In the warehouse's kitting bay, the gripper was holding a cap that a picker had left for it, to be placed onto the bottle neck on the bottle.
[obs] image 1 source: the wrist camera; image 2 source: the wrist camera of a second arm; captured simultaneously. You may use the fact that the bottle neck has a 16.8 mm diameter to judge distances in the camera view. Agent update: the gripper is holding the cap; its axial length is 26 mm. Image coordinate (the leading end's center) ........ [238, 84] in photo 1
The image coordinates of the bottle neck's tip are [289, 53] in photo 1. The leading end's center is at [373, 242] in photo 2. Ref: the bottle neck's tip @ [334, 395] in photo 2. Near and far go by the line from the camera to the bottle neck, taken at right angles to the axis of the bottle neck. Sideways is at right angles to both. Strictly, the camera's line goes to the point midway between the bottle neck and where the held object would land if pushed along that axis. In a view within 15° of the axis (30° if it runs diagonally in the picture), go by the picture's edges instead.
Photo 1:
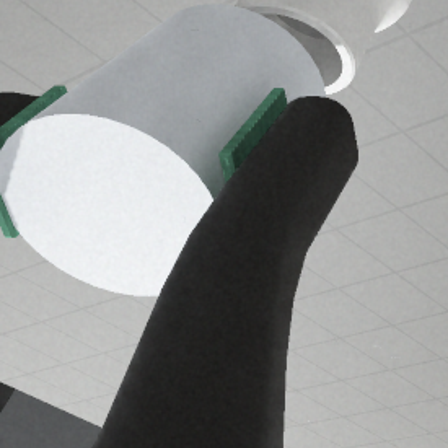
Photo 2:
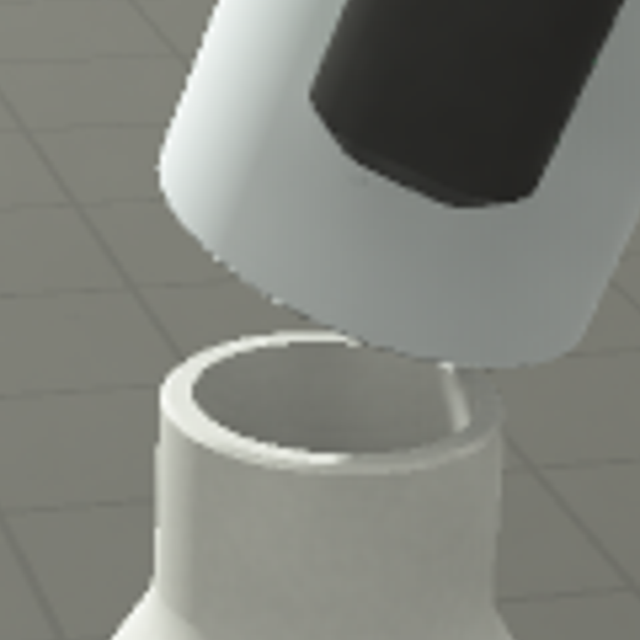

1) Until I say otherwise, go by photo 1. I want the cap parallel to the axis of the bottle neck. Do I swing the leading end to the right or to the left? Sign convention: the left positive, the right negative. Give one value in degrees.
9
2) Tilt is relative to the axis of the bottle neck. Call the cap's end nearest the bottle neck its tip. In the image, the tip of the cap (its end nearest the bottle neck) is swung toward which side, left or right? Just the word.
right
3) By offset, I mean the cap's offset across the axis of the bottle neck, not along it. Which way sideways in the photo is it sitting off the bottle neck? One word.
left
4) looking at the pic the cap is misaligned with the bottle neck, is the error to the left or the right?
to the left
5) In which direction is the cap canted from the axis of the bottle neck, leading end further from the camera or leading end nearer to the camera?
further
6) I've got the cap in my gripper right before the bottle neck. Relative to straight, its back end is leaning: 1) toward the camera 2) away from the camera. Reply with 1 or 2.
1
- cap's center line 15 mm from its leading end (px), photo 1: [172, 149]
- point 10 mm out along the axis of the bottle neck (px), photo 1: [257, 110]
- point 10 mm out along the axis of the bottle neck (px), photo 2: [345, 200]
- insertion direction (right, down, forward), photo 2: [-0.05, 0.89, 0.46]
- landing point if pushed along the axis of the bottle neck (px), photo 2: [365, 371]
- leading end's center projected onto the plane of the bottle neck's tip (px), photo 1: [260, 47]
